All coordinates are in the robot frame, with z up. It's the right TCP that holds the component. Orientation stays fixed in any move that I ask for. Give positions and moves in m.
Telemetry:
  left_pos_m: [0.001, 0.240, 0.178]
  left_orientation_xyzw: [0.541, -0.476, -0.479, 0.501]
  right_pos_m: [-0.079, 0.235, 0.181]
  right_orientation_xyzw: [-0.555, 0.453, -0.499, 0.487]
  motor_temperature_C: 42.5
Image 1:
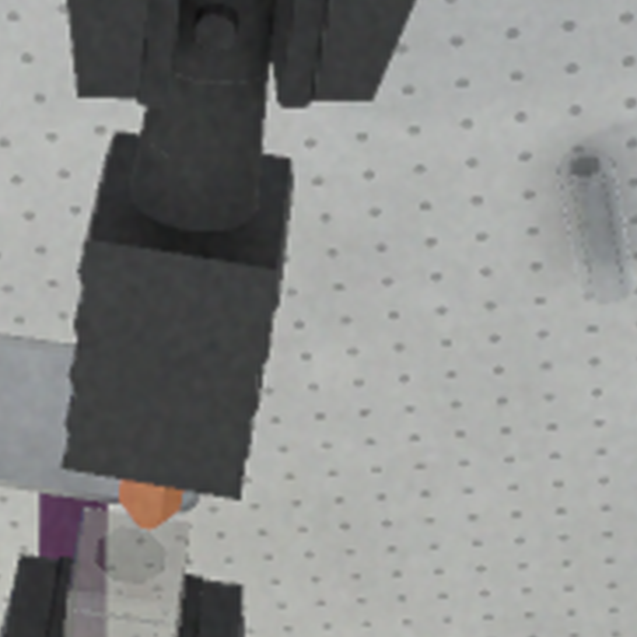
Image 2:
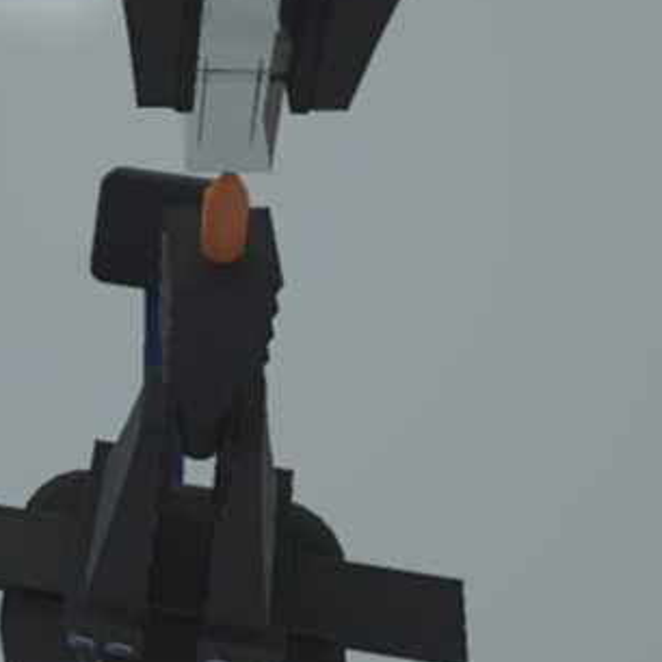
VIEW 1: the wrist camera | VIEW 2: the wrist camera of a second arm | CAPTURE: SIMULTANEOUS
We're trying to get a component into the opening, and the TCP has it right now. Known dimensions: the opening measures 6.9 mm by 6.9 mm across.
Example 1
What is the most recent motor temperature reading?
42.5 C
